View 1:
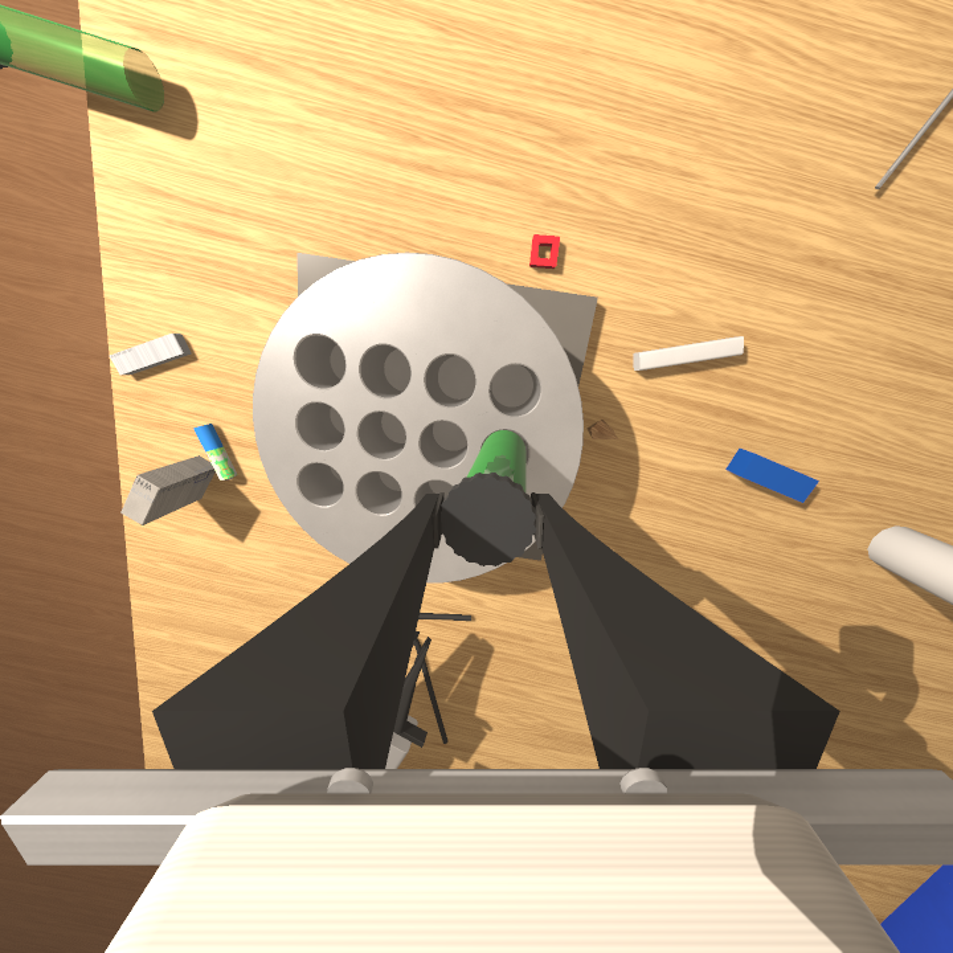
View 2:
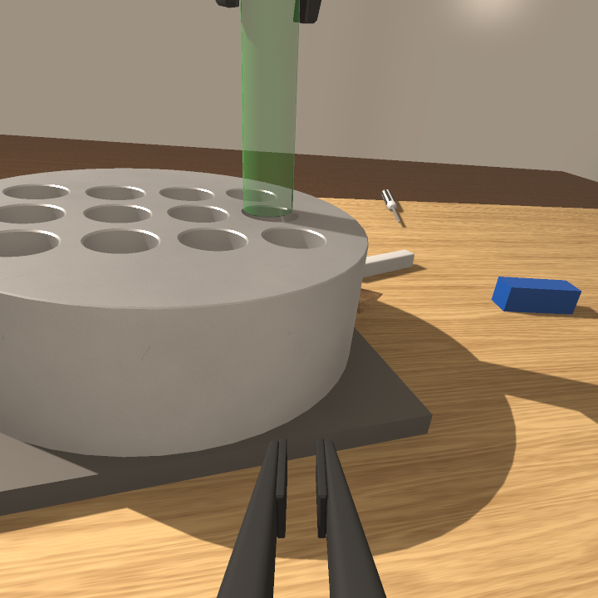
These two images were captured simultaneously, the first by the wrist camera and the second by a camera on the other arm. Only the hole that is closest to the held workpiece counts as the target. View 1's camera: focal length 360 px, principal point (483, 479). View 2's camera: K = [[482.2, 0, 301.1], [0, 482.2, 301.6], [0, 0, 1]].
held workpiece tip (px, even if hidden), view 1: (504, 451)
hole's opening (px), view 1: (505, 454)
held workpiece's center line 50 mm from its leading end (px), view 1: (498, 473)
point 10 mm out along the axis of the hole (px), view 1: (505, 457)
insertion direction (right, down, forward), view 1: [0.04, -0.31, 0.95]
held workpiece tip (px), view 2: (268, 210)
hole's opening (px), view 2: (270, 213)
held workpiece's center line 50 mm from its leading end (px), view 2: (269, 120)
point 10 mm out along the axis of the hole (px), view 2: (271, 196)
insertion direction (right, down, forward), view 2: [-0.11, 0.89, 0.44]
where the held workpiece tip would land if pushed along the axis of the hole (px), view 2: (267, 212)
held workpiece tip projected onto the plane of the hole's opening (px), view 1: (504, 451)
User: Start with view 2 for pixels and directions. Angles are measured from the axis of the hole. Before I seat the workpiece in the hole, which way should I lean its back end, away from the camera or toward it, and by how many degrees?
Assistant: Away from the camera, by 2 degrees.
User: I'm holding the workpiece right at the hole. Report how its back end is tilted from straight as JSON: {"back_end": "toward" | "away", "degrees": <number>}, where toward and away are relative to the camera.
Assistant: {"back_end": "toward", "degrees": 2}
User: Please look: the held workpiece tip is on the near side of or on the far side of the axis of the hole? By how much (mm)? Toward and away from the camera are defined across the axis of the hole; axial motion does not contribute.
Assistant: far side, 1.6 mm
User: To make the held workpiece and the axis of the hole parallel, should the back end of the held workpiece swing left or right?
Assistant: right
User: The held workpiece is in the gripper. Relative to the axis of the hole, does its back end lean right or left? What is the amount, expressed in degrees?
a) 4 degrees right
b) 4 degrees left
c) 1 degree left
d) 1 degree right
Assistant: b
